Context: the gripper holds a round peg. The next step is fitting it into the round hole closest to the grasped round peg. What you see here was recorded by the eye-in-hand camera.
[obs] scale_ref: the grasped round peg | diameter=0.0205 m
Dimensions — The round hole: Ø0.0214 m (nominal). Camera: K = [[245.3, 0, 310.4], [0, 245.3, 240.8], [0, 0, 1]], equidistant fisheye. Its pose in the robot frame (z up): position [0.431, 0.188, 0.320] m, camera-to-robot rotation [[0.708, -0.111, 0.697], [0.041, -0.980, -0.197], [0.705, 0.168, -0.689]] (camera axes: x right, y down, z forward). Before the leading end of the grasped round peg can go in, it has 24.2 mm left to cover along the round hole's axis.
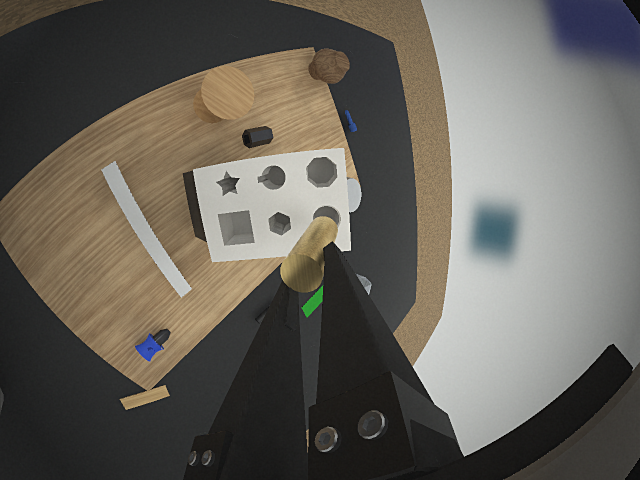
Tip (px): (323, 230)
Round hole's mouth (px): (326, 219)
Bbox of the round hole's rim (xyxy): [312, 206, 339, 232]
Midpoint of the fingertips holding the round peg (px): (310, 263)
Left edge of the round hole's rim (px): (312, 219)
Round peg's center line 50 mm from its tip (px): (308, 260)
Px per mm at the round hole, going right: 1.2
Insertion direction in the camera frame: [0.01, -0.34, 0.94]
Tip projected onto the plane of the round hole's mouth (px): (322, 221)

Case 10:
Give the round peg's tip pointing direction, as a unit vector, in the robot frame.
[0.82, 0.18, -0.54]

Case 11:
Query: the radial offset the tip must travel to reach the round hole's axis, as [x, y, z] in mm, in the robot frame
[1.8, 1.8, 2.2]

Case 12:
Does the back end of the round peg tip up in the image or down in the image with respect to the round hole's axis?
Down

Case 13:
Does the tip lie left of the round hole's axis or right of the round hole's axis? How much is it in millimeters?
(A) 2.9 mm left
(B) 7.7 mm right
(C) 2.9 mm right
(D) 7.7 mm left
A

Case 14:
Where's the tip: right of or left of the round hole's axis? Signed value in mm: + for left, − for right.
+2.9

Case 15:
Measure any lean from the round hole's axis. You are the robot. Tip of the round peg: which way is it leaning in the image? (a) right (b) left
a

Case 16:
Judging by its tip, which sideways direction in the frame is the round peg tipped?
Right
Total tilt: 11°
